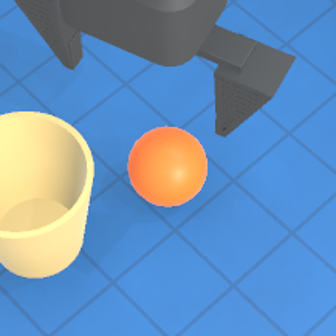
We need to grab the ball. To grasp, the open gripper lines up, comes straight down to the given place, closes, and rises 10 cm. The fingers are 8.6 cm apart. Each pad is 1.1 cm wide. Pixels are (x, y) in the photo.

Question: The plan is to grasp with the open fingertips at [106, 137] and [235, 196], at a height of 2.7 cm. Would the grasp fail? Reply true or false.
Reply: false
